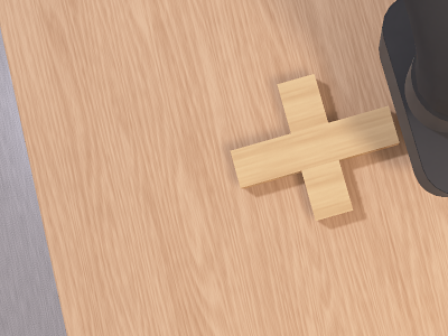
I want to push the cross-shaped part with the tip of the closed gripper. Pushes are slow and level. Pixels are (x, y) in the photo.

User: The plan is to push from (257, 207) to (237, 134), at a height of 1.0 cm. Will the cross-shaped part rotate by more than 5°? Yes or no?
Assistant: Yes
